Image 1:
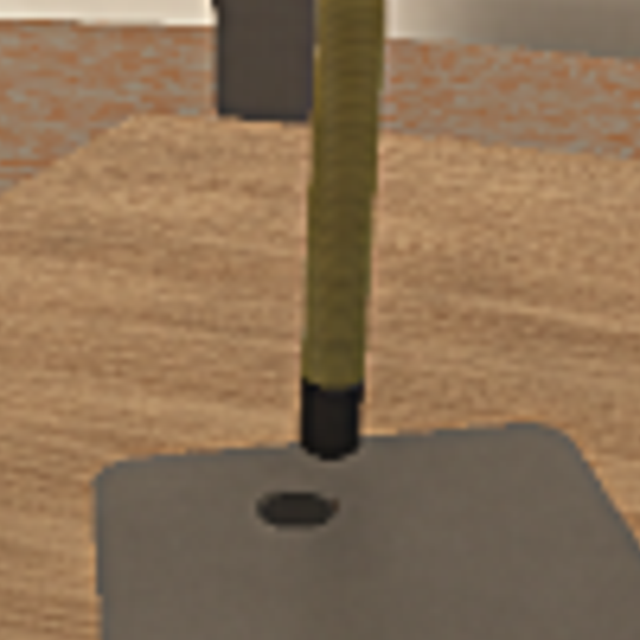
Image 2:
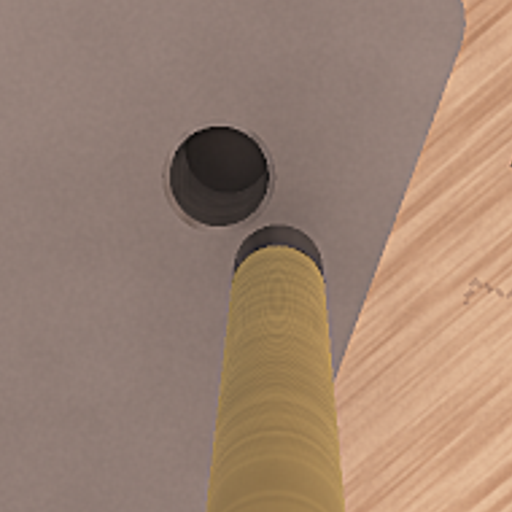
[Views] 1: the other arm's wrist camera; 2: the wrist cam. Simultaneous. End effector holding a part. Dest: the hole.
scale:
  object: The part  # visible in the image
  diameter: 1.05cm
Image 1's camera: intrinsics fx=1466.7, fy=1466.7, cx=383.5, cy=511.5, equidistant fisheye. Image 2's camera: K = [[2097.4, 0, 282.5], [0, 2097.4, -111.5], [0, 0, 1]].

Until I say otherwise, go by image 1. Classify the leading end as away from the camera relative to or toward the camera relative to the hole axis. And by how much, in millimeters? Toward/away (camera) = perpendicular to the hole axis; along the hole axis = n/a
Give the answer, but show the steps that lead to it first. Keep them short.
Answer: Leading end at (329,448), hole at (297,506)
Gap along the axis ≈ 4.5 mm
Pushed straight in, it lands at (329,471)
Its miss has a component of 34.3 px away from the camera
Scale that way ≈ 3.05 px/mm
Offset = 34.3 / 3.05 = 11.2 mm
Answer: 11.2 mm away

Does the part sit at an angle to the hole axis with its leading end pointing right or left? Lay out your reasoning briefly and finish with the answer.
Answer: Leading end at (329,448)
50 mm back along its center line: (344,159)
If it were straight, that would be at (325,162)
The difference has a component of 18.3 px right
At about 6.53 px/mm, that's 18.3 / 6.53 = 2.8 mm
Its rear end leans asin(2.8 / 50) = 3° that way, so its leading end points left
Answer: Left

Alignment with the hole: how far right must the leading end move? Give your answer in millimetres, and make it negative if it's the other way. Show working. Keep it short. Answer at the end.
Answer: Leading end at (329,448), hole at (297,506)
Gap along the axis ≈ 4.5 mm
Pushed straight in, it lands at (329,471)
Its miss has a component of 32.4 px right
Scale that way ≈ 6.04 px/mm
Offset = 32.4 / 6.04 = 5.4 mm
Answer: -5.4

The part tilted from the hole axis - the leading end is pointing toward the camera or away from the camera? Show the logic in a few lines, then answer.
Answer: If it were straight, the part would be seen about 61° from end-on
It's seen about 63° from end-on
Its rear end leans 63 - 61 = 2° away from the camera, so its leading end points toward the camera
Answer: Toward

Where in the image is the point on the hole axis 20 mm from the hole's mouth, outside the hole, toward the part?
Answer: (294,396)

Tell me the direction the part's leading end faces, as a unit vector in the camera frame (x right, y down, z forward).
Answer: [-0.06, 0.87, 0.49]

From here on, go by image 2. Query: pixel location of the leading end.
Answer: (278,267)

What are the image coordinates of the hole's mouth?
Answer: (218,176)

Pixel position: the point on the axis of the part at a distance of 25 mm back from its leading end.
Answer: (277,315)

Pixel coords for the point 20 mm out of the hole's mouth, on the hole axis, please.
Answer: (213,194)

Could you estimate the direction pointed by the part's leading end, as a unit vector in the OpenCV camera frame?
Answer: [0.00, -0.03, 1.00]

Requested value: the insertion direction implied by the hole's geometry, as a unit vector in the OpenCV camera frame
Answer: [0.00, 0.04, 1.00]

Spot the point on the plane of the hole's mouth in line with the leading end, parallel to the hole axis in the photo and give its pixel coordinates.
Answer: (278,262)

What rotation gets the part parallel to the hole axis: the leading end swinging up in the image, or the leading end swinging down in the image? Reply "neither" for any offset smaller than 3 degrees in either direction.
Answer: Down
